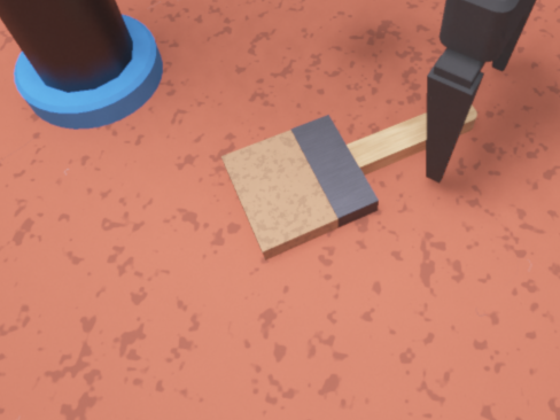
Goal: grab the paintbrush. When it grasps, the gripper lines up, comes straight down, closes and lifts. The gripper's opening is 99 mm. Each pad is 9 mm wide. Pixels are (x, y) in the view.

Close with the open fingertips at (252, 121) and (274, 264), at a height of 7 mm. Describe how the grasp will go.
It's held firmly, and lifts cleanly.
